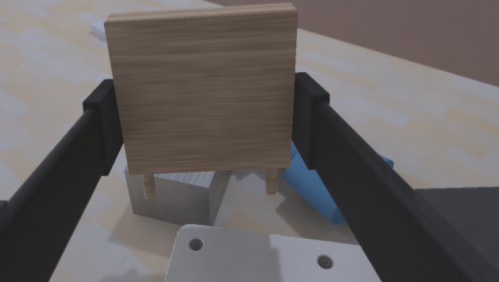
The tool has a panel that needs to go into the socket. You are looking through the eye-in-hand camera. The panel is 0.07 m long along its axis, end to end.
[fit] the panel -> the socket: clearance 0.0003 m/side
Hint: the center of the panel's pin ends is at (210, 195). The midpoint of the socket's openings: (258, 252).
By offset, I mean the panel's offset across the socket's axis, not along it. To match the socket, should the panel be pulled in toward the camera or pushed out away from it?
Pulled in
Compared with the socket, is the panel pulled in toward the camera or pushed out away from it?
Pushed out
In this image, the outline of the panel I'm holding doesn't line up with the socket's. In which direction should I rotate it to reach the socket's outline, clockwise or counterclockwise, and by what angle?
Clockwise, 11°.
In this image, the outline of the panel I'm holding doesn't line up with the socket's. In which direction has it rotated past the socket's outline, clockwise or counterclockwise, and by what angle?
Counterclockwise, 11°.
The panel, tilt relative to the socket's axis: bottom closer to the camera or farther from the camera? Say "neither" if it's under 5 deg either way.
closer
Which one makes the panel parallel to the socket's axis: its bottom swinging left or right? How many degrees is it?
left, 1 deg
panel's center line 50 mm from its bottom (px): (203, 73)
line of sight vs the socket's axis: 35 deg
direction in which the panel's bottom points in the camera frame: [0.06, 0.89, 0.45]
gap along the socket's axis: 11 mm
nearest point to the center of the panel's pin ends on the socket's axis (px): (259, 233)
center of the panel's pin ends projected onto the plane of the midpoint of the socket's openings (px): (211, 213)
